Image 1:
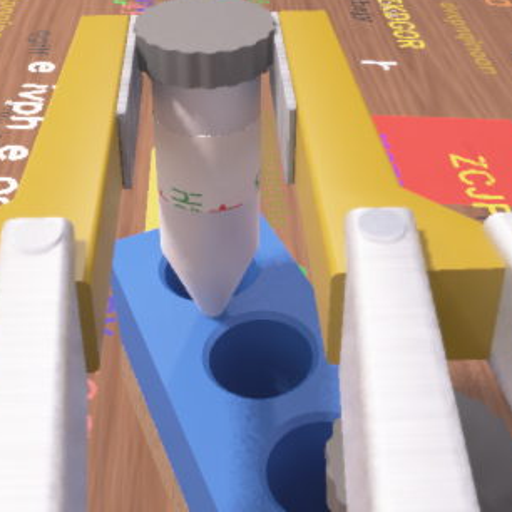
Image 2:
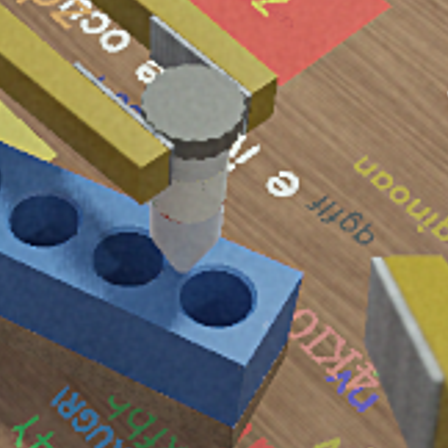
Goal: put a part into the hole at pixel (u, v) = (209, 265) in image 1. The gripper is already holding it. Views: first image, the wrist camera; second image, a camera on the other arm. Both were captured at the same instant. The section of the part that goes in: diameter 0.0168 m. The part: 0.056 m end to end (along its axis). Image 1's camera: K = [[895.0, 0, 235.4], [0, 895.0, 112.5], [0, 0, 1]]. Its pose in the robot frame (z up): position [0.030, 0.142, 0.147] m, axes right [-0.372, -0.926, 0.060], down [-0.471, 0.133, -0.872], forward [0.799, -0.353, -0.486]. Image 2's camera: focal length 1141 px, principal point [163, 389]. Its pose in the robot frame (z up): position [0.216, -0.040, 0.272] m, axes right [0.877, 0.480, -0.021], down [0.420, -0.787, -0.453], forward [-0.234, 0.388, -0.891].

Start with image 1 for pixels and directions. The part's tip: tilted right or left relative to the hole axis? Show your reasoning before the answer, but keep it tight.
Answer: Tip at [212, 308]
50 mm back along its center line: [205, 56]
If it were straight, that would be at [185, 63]
The difference has a component of 20.9 px right
At about 6.68 px/mm, that's 20.9 / 6.68 = 3.1 mm
Its rear end leans asin(3.1 / 50) = 4° that way, so its tip points left
So: Left

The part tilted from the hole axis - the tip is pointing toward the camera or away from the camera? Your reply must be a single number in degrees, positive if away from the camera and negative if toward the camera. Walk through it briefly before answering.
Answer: Tip at [212, 308]
50 mm back along its center line: [205, 56]
If it were straight, that would be at [185, 63]
The difference has a component of 5.4 px away from the camera
At about 3.18 px/mm, that's 5.4 / 3.18 = 1.7 mm
Its rear end leans asin(1.7 / 50) = 2° that way, so its tip points toward the camera
So: -2

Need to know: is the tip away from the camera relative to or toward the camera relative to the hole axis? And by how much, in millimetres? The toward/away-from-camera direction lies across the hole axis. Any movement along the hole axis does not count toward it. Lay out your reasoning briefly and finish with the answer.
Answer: Image 1: tip at [212, 308], hole at [209, 265]
Image 2: tip at [182, 265], hole at [216, 295]
Let g be the gap along the axis, d the offset away from image 1's camera, and s the offset to the right in image 1
s ≈ -0.5 mm
In image 1 it looks -7.6 mm out along the axis: 0.75 g + 0.66 d = -7.6
In image 2 it looks 6.1 mm out along the axis: 0.63 g - 0.47 d - 0.62 s = 6.1
Solving: g = 0.3 mm, d = -11.9 mm
So: Toward, 11.9 mm
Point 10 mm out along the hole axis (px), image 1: [205, 224]
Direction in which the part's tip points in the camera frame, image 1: [0.01, 0.87, 0.50]
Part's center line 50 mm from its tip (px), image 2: [192, 121]
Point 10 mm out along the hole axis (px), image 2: [220, 268]
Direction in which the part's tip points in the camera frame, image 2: [-0.02, 0.50, 0.87]
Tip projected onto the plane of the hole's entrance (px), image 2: [182, 266]
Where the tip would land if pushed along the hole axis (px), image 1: [212, 309]

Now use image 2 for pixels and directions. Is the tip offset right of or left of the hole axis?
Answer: Left

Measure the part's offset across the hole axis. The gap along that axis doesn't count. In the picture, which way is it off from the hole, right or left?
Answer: left
